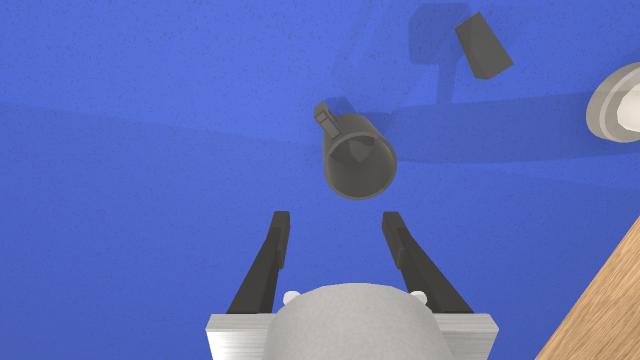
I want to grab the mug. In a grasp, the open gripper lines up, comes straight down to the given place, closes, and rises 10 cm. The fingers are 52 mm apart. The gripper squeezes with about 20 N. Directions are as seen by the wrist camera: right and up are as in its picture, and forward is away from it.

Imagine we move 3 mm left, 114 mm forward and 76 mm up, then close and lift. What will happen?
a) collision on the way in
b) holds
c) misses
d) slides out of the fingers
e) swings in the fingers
a

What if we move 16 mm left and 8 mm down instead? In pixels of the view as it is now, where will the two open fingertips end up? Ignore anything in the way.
(261, 234) and (353, 234)

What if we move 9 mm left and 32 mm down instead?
(274, 276) and (366, 276)

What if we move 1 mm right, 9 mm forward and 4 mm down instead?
(292, 223) and (379, 224)

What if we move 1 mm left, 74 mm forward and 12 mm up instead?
(298, 193) and (360, 193)

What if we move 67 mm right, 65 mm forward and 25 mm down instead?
(381, 238) and (445, 238)

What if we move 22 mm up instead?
(290, 180) and (382, 180)

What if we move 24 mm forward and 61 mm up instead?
(294, 121) and (373, 122)

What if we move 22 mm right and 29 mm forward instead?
(328, 213) and (405, 213)
